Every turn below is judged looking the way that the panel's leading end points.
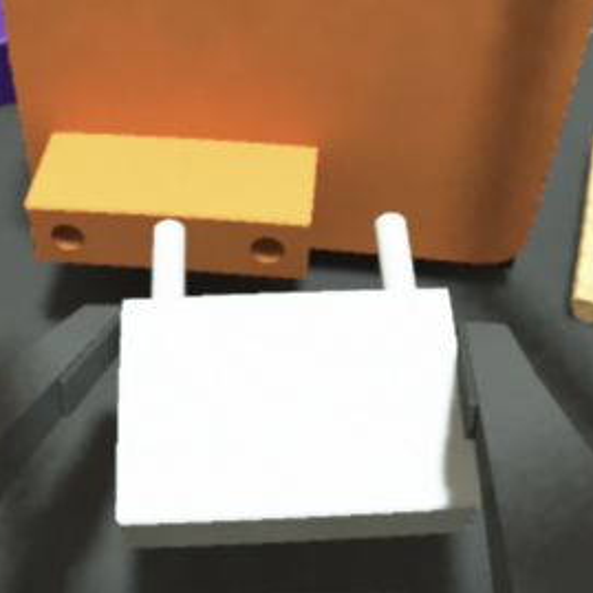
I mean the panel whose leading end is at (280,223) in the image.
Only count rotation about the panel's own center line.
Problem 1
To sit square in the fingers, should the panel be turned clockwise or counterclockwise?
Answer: Counterclockwise
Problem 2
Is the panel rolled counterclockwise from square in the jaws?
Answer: No
